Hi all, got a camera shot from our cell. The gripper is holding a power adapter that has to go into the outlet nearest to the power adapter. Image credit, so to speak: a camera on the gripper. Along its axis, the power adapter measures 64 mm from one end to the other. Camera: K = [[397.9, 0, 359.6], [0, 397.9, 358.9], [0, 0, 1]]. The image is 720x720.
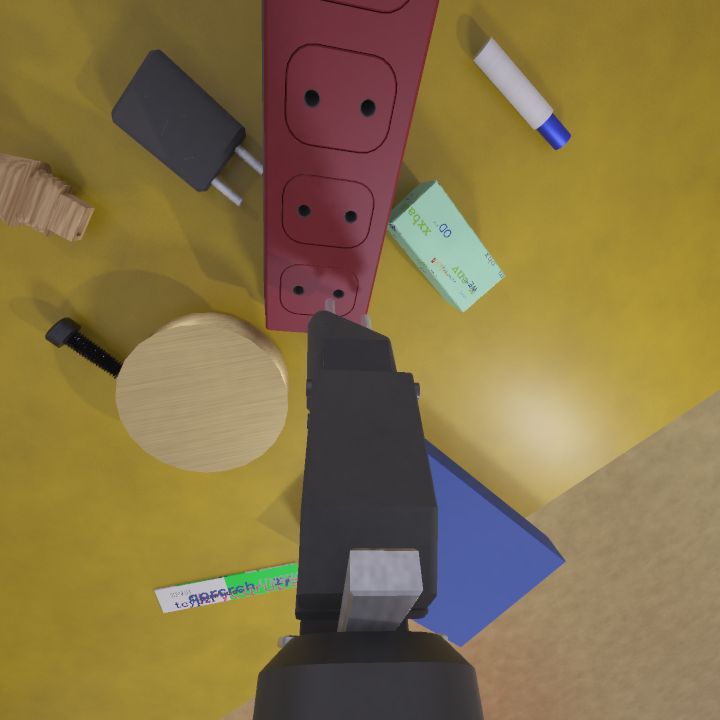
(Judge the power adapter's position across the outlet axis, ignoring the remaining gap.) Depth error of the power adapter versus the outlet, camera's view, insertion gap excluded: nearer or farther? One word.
farther
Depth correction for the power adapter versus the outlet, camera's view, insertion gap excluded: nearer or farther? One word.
nearer
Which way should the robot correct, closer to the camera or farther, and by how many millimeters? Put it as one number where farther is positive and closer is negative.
-1.9 mm
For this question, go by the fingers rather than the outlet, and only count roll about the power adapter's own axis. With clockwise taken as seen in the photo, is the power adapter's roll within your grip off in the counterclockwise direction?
No
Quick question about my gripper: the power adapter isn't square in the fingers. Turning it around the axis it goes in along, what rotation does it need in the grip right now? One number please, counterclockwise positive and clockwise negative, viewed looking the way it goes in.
28°
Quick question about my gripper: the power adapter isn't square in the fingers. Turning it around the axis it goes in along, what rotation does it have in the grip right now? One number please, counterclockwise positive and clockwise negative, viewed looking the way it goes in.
-28°
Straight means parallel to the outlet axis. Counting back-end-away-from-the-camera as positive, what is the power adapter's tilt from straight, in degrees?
-3 degrees
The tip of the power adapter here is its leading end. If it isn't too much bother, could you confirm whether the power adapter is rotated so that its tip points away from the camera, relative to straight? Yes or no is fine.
Yes
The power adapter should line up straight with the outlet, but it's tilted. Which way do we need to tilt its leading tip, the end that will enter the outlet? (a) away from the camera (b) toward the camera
b
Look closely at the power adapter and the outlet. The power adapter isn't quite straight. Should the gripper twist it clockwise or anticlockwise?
anticlockwise
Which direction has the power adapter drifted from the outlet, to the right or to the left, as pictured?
It has drifted to the right.
